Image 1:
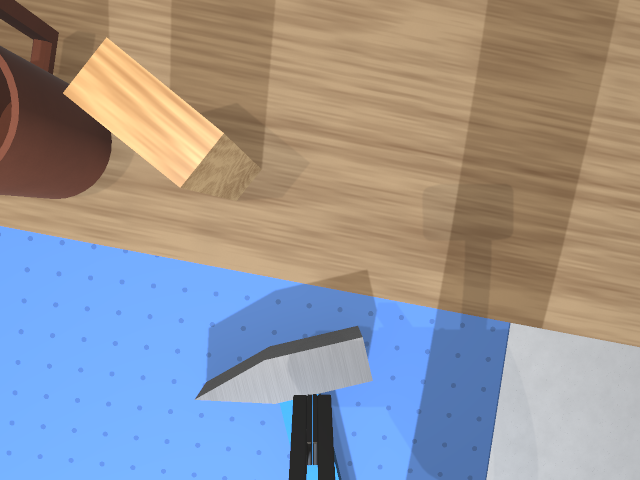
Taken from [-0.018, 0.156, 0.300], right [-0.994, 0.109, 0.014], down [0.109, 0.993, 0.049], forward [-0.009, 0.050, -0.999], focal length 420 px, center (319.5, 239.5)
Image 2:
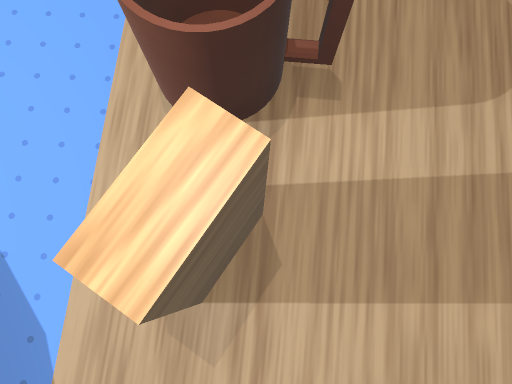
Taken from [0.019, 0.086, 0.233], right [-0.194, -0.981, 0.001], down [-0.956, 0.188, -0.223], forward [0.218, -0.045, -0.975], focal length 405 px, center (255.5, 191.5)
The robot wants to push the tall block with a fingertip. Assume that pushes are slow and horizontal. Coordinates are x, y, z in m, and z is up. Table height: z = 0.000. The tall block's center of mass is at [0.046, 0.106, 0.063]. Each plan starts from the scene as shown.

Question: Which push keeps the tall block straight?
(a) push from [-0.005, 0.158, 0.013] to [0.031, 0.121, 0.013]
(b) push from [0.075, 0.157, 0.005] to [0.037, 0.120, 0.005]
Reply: (a)

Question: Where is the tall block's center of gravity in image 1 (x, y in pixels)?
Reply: [189, 141]
